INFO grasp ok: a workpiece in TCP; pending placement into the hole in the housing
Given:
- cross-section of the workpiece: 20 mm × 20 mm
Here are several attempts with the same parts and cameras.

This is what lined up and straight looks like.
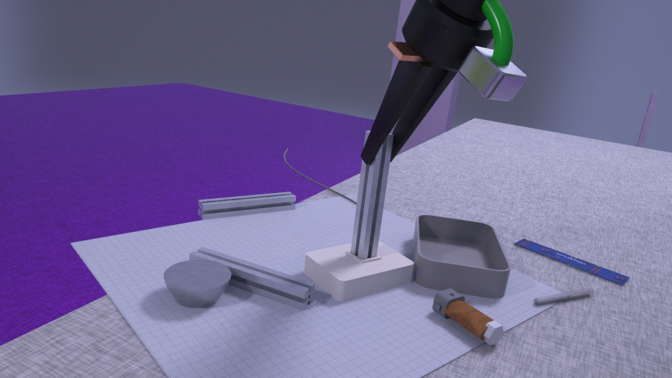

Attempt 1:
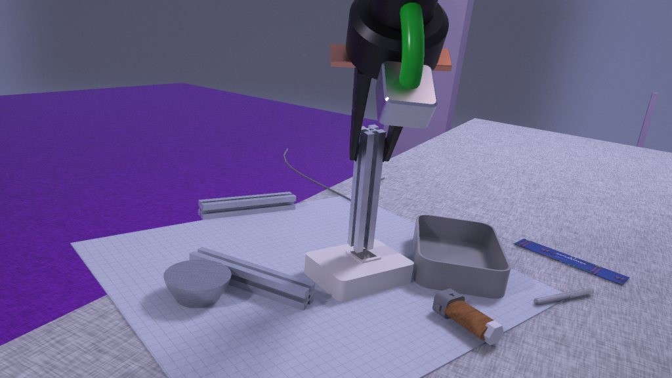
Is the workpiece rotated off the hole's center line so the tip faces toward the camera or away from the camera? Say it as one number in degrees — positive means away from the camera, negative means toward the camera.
11
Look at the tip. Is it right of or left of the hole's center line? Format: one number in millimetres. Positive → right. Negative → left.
-5
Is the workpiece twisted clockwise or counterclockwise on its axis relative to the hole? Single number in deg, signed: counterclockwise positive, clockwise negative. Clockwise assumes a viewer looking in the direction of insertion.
-6

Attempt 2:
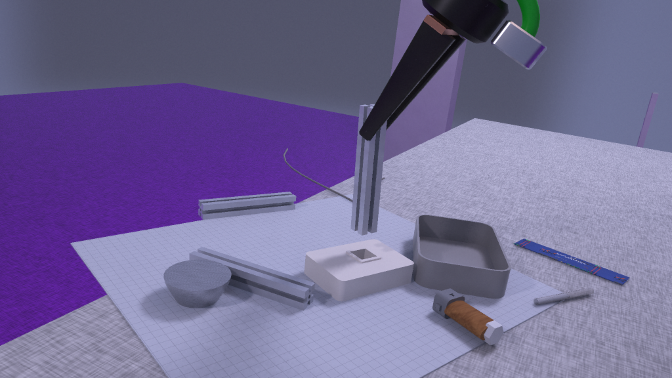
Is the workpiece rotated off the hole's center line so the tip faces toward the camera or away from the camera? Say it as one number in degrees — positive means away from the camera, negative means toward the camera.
1
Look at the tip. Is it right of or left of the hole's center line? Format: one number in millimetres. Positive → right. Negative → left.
-3
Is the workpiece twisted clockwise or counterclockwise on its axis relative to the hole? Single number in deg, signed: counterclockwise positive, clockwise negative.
-1

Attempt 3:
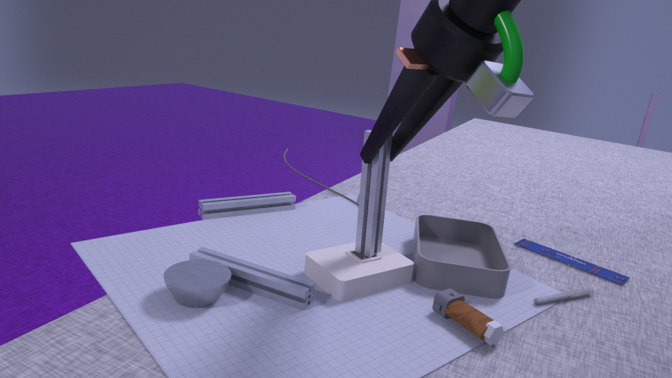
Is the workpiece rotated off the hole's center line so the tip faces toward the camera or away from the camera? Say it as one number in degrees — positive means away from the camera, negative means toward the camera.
3
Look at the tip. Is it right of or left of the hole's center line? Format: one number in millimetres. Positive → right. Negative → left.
4
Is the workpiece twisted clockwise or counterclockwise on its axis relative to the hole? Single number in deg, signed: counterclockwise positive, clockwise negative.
14

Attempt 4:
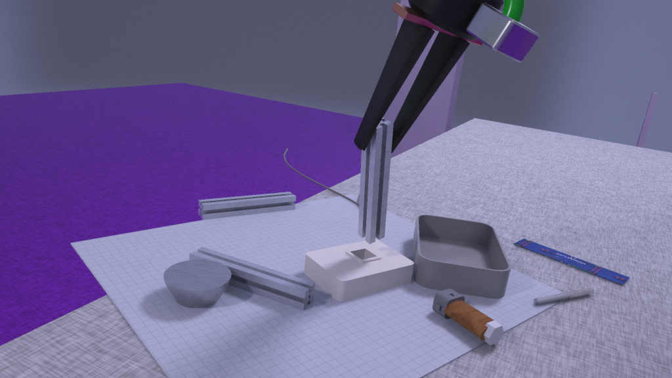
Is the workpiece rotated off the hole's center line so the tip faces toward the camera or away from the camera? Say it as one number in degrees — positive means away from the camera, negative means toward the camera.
16
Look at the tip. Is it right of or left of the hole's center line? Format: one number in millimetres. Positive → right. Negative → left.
5
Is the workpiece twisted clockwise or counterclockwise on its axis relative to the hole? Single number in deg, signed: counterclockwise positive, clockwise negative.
2

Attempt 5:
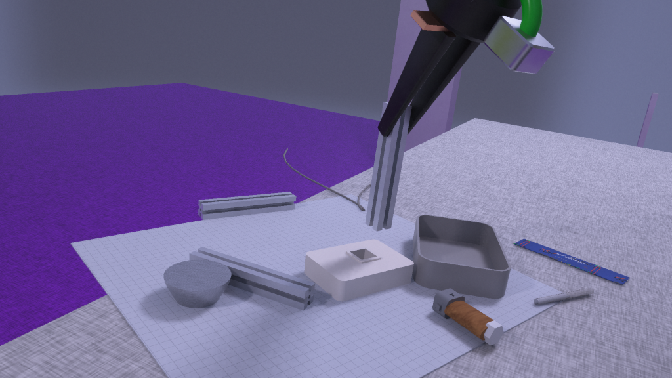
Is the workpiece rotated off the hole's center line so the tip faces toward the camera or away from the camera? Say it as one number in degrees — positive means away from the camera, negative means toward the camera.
3
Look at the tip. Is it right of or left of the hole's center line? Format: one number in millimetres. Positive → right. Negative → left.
11
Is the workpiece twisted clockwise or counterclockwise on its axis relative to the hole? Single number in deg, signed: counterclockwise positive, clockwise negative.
0

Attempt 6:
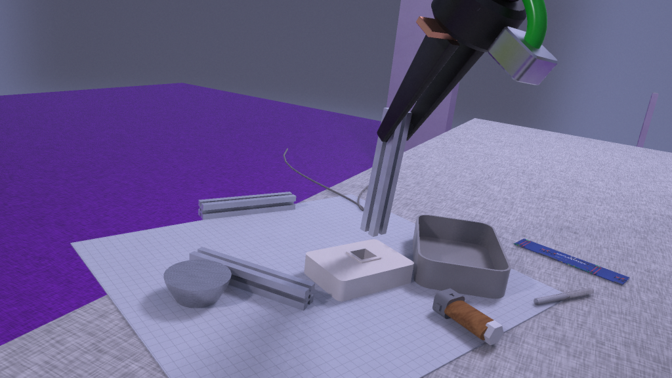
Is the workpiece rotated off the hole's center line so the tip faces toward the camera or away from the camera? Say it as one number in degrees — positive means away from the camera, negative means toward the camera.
2
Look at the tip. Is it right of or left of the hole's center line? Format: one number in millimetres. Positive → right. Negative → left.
7
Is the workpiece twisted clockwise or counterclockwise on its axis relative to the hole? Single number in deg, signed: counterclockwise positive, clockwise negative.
6
